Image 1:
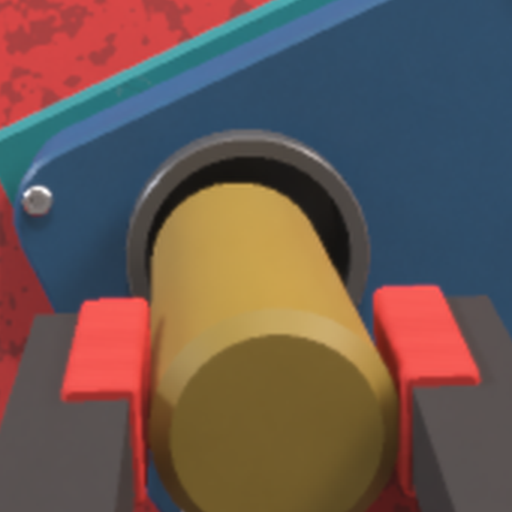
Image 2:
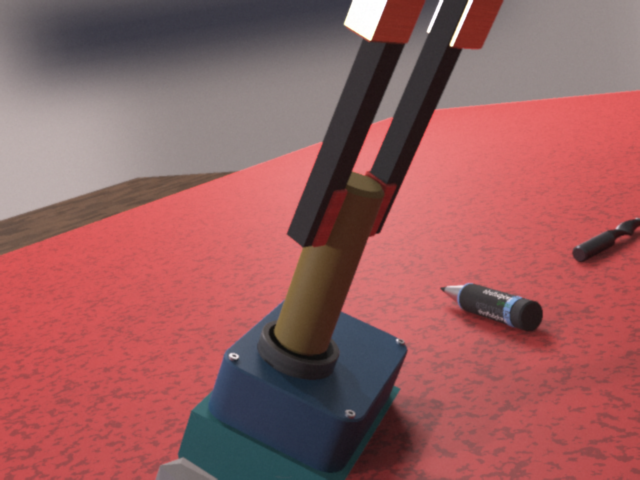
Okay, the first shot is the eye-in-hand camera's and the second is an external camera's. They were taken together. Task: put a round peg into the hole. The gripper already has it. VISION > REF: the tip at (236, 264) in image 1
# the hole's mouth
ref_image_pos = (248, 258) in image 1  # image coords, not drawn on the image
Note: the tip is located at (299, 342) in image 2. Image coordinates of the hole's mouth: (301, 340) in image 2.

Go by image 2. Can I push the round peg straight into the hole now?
Yes. It's lined up and straight, so push it straight in.
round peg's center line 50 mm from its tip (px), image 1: (258, 358)
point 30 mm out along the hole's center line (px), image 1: (261, 308)
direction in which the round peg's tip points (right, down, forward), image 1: [-0.03, -0.24, 0.97]
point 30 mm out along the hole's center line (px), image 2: (322, 281)
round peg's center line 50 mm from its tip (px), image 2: (336, 240)
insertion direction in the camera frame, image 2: [-0.31, 0.88, 0.37]
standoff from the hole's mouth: 0.2 mm
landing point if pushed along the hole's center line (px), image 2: (299, 342)
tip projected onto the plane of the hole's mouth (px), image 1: (236, 263)
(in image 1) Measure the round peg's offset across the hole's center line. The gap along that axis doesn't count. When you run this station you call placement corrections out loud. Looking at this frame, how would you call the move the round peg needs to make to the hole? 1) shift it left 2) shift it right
2
